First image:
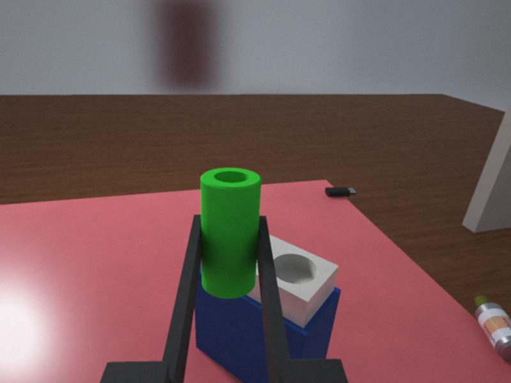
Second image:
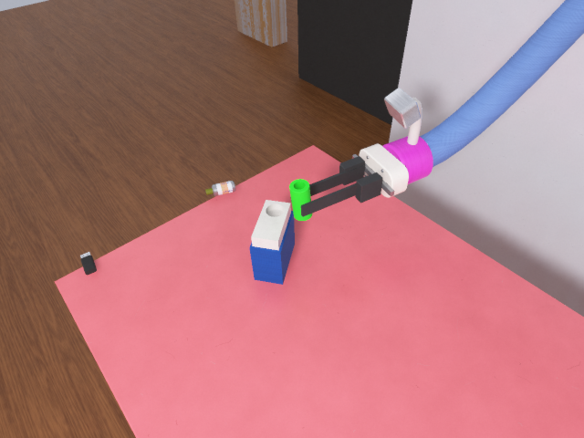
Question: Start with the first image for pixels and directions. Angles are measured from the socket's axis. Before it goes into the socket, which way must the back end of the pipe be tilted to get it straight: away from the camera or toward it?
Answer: The back end must be tilted 5° toward the camera.

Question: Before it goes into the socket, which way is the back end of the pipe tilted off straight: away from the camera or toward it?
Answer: The back end is tilted 5° away from the camera.

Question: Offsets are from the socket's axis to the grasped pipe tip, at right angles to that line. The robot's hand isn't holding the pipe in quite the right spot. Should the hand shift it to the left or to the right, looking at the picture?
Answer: It should shift it to the right.

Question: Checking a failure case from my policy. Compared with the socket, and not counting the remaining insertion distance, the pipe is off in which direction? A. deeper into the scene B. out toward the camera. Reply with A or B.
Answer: B

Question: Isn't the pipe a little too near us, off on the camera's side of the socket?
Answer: Yes

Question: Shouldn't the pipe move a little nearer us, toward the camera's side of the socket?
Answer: No
